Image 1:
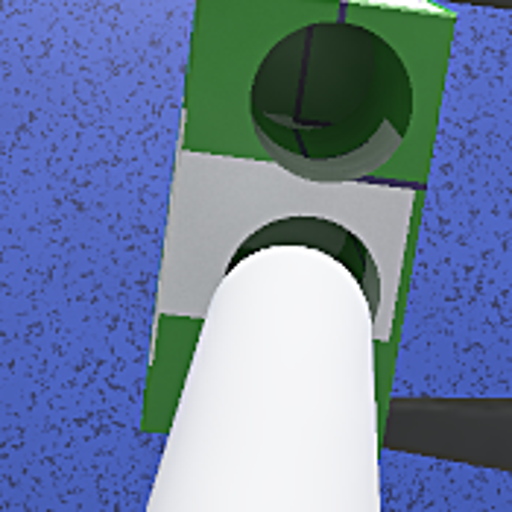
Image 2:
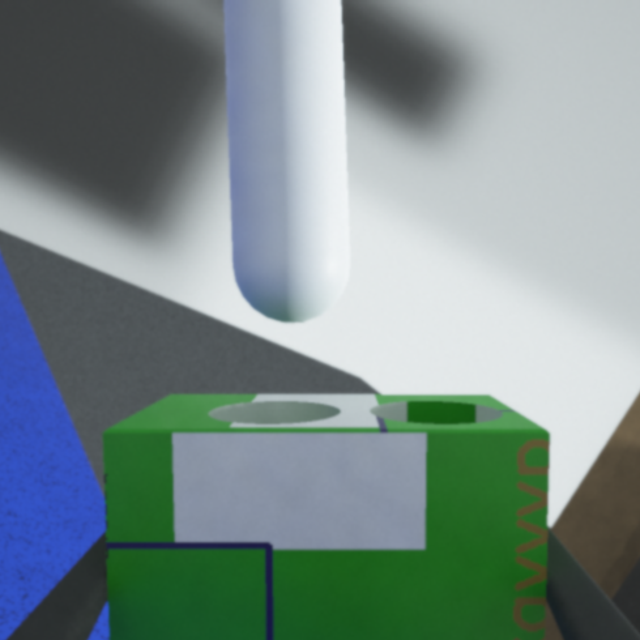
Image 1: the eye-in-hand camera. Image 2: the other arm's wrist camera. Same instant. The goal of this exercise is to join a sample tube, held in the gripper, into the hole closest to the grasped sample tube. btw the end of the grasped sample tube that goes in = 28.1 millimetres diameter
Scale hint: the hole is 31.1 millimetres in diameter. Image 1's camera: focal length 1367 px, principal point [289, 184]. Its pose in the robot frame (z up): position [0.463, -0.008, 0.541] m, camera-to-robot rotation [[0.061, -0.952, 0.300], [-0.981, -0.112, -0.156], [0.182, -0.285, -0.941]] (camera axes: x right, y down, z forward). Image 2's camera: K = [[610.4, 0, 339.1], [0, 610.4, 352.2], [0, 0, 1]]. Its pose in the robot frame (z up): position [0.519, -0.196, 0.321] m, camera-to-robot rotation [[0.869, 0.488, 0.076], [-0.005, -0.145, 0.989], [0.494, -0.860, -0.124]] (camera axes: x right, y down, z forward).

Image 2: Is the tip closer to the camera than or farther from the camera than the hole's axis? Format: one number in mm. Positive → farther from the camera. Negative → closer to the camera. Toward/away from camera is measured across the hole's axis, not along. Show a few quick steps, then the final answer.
Image 2: tip at [293, 322], hole at [275, 411]
Image 1: tip at [292, 302], hole at [301, 292]
Let g be the gap along the axis, d the offset away from image 2's camera, and s the offset to the right in image 2
s ≈ 4.4 mm
In image 2 it looks 21.3 mm out along the axis: 0.98 g + 0.18 d = 21.3
In image 1 it looks -2.1 mm across the axis (right is positive): -0.96 d + 0.29 s = -2.1
Solving: g = 21.1 mm, d = 3.5 mm
Answer: 3.5
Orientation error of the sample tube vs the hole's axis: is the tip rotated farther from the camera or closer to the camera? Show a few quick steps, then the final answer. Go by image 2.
If it were straight, the sample tube would be seen about 88° from end-on
It's seen about 94° from end-on
Its back end leans 94 - 88 = 6° farther from the camera, so its tip points closer to the camera
Answer: closer
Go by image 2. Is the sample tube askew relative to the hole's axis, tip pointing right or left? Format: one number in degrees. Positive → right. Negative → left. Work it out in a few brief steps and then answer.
Tip at [293, 322]
50 mm back along its center line: [286, 116]
If it were straight, that would be at [292, 108]
The difference has a component of 5.4 px left
At about 4.21 px/mm, that's 5.4 / 4.21 = 1.3 mm
Its back end leans asin(1.3 / 50) = 1° that way, so its tip points right
Answer: 1
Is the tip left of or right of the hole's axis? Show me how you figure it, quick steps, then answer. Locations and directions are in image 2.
Tip at [293, 322], hole at [275, 411]
Gap along the axis ≈ 21.0 mm
Pushed straight in, it lands at [293, 408]
Its miss has a component of 18.5 px right
Scale that way ≈ 4.18 px/mm
Offset = 18.5 / 4.18 = 4.4 mm
Answer: right
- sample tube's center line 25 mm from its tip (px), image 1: [285, 351]
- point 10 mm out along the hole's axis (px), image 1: [305, 308]
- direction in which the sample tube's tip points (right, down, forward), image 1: [0.04, -0.23, 0.97]
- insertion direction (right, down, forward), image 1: [-0.06, -0.22, 0.97]
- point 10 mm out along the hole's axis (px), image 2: [275, 369]
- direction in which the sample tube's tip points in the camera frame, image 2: [0.04, 1.00, -0.02]
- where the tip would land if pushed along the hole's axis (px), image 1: [285, 270]
